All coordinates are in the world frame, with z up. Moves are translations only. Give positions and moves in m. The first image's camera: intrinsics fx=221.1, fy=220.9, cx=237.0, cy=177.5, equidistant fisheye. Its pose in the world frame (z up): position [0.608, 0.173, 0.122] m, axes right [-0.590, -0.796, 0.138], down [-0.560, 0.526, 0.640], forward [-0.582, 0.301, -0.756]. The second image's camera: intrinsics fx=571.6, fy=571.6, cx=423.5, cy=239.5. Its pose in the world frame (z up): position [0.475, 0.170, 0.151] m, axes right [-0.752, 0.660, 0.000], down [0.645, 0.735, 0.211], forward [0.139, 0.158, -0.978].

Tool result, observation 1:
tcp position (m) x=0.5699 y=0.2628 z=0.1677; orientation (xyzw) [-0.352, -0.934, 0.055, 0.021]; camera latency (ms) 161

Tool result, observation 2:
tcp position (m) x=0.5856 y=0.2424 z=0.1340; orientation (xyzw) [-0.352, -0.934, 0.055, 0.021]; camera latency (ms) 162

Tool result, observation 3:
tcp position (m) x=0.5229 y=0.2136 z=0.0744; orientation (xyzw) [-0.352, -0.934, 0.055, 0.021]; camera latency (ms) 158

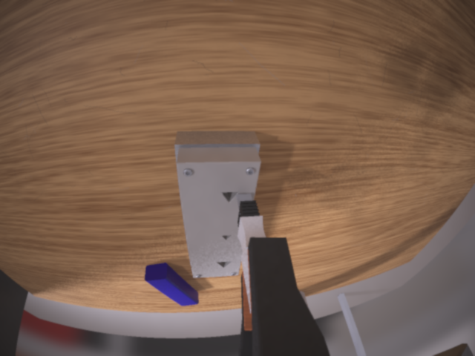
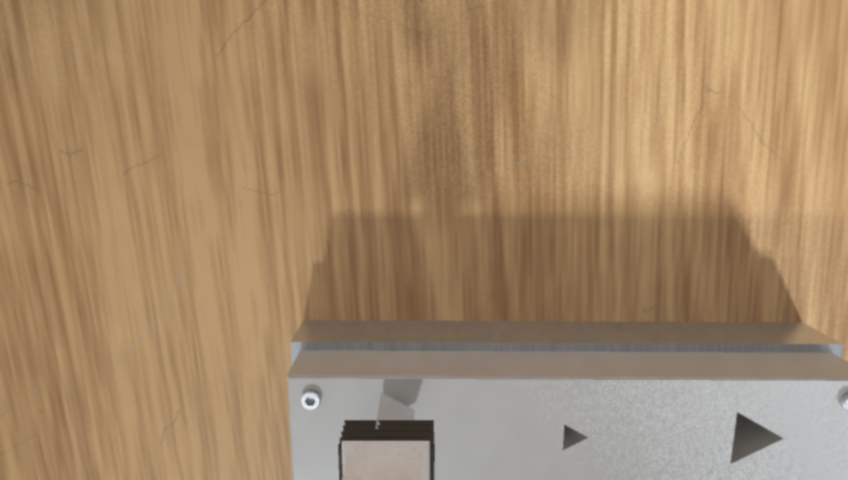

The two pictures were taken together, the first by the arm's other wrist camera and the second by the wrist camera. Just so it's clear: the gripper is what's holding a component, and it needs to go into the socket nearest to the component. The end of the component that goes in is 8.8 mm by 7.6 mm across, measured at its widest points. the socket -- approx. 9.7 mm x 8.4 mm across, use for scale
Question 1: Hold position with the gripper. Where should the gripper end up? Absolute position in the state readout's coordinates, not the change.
x=0.5229 y=0.2136 z=0.0744
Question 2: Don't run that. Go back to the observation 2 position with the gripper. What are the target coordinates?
x=0.5856 y=0.2424 z=0.1340
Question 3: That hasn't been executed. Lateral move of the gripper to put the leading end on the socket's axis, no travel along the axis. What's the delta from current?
x=0.0050 y=0.0057 z=0.0000
